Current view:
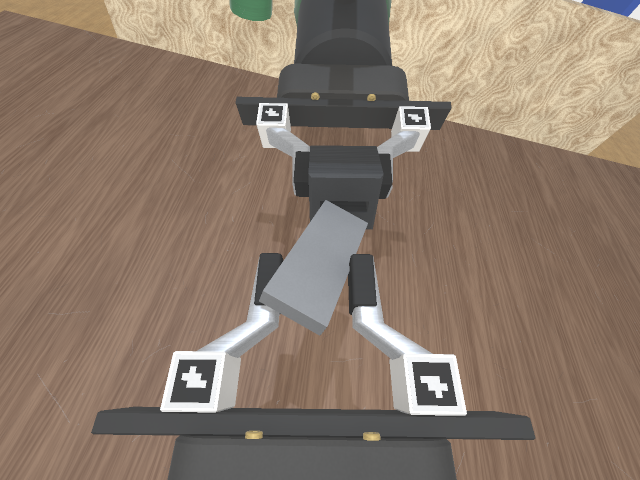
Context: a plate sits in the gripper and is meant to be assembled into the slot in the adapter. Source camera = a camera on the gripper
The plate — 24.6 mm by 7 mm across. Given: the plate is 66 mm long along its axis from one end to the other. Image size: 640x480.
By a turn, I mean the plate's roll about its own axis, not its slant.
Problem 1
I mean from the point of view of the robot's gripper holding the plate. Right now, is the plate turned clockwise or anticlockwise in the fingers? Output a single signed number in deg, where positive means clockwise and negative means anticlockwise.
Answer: 22
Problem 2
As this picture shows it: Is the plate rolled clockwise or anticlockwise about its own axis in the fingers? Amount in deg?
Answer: 22° clockwise
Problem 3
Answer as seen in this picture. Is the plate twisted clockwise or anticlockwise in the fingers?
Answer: clockwise
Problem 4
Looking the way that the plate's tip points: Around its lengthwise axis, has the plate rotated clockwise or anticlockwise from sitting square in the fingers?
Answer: clockwise
